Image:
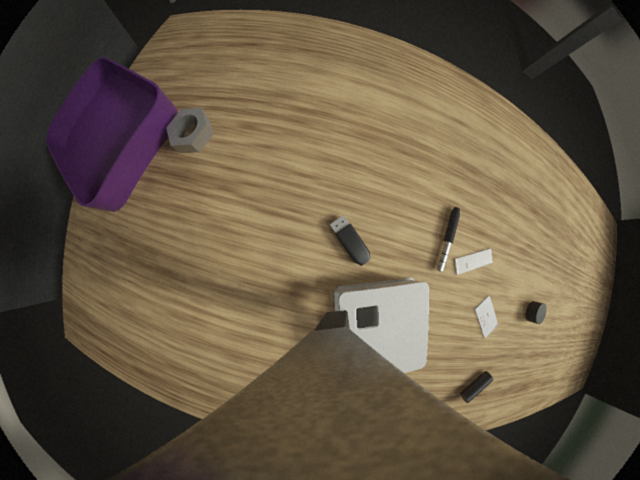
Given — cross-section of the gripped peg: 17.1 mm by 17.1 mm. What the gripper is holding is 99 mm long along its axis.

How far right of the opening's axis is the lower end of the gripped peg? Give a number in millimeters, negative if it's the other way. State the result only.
-23.8

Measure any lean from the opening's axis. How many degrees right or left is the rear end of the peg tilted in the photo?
12° left.

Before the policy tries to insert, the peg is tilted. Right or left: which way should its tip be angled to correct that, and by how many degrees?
Left, 12 degrees

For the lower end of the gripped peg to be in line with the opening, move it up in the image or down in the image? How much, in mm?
up, 1.3 mm

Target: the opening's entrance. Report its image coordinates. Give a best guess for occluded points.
(367, 317)

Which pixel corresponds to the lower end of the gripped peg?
(337, 322)

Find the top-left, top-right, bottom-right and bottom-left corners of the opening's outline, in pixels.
(355, 308), (377, 305), (378, 326), (356, 329)

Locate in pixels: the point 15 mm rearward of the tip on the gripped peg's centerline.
(336, 326)

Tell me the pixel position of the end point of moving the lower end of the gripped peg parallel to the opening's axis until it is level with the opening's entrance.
(336, 320)

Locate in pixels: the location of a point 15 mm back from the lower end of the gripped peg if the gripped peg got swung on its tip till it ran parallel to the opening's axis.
(340, 329)
